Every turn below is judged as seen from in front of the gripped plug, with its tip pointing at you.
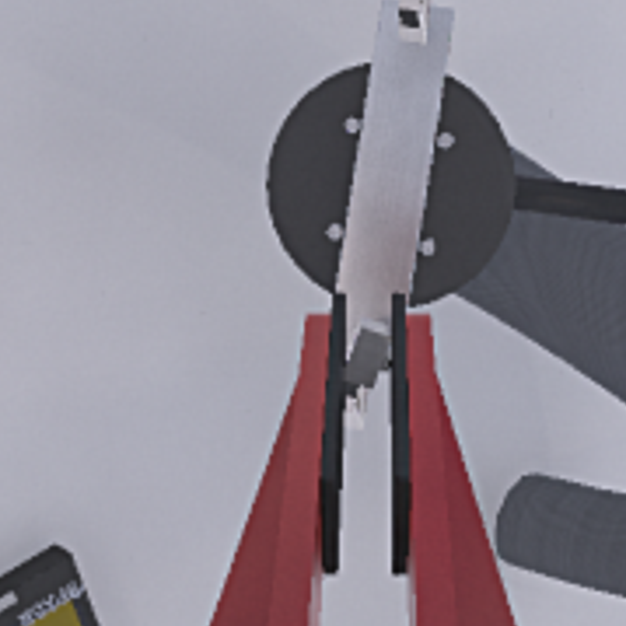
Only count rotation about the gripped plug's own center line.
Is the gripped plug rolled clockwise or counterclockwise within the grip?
counterclockwise

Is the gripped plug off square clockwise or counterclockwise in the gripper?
counterclockwise
